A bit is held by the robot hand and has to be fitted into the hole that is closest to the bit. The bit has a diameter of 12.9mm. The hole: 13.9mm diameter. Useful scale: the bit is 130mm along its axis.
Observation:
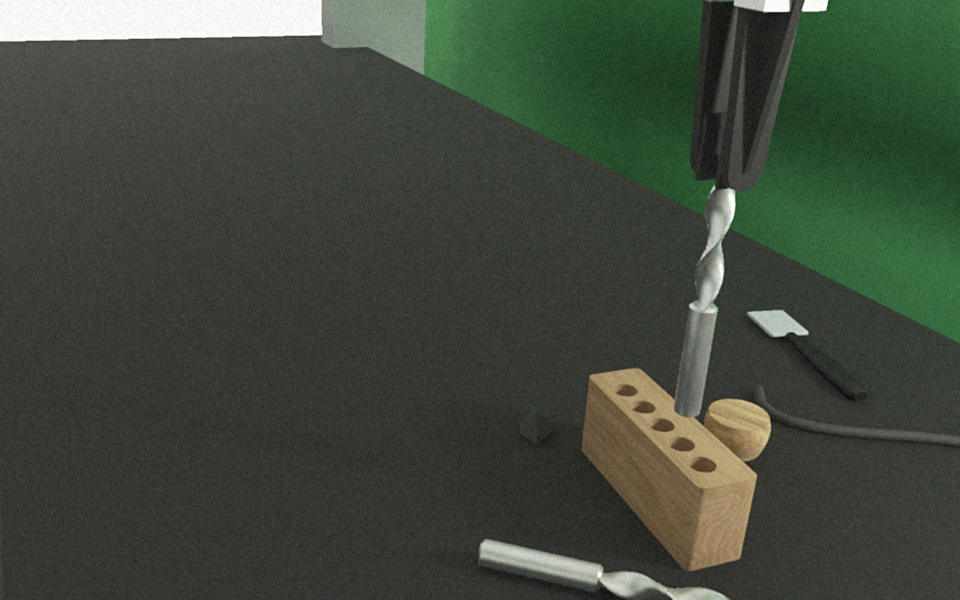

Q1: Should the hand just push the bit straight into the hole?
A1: Yes. It's lined up and straight, so slide it straight in.
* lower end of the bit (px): (686, 412)
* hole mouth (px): (681, 444)
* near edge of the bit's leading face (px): (685, 417)
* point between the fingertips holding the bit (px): (722, 182)
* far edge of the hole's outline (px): (682, 437)
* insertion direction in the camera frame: [-0.05, 0.91, 0.41]
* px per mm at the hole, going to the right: 2.0
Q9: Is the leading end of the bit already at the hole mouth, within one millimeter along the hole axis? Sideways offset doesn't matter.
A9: no
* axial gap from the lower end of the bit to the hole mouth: 18.6 mm
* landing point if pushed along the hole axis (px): (681, 444)
